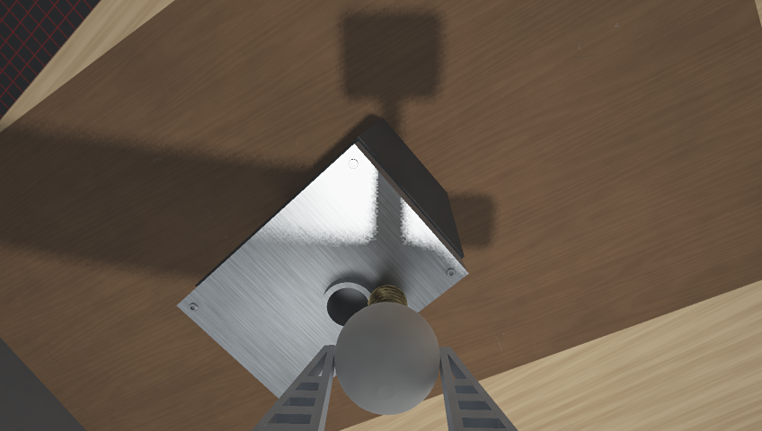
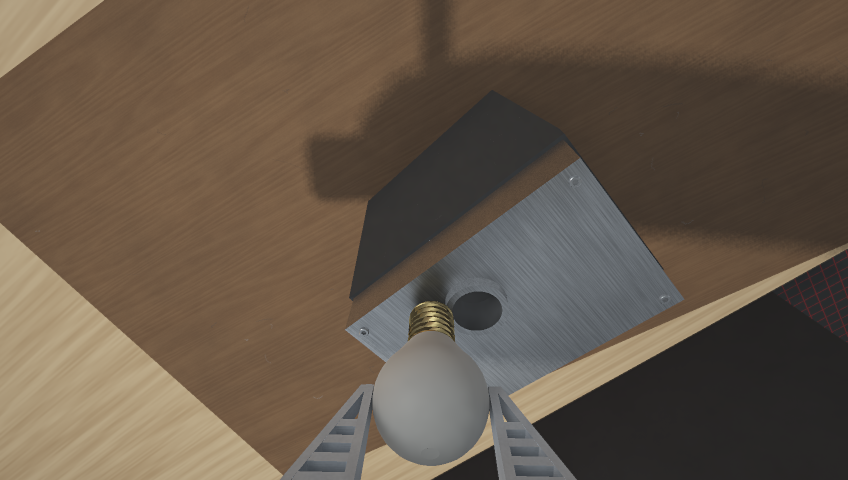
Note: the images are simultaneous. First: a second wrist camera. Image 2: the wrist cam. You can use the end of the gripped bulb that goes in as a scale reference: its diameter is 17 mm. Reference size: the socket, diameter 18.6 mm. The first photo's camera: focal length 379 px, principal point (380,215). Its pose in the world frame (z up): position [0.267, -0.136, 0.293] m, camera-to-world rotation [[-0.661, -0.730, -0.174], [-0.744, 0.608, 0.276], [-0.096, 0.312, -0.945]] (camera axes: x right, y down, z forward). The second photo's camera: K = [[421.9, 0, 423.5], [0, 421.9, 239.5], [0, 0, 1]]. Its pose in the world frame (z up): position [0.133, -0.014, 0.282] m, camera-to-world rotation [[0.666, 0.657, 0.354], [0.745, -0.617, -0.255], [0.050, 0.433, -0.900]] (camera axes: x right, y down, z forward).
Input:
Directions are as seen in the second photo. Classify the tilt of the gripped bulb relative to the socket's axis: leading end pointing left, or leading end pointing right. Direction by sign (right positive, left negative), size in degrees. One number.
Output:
0
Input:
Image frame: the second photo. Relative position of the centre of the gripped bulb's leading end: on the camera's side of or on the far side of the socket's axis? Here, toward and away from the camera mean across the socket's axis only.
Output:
far side
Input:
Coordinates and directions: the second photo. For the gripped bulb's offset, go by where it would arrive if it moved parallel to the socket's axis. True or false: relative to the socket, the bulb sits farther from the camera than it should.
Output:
True
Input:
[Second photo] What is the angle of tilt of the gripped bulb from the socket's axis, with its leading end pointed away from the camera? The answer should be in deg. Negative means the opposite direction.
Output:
0
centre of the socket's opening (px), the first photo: (348,307)
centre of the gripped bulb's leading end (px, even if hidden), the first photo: (387,302)
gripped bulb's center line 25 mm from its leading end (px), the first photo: (387,334)
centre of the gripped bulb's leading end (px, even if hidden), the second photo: (431,317)
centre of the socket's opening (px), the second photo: (477,311)
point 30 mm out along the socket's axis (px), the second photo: (485,373)
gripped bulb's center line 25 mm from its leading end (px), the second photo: (431,367)
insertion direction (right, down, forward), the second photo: [0.02, -0.49, 0.87]
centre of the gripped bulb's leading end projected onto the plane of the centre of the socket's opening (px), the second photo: (431,317)
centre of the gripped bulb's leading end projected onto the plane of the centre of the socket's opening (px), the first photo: (387,301)
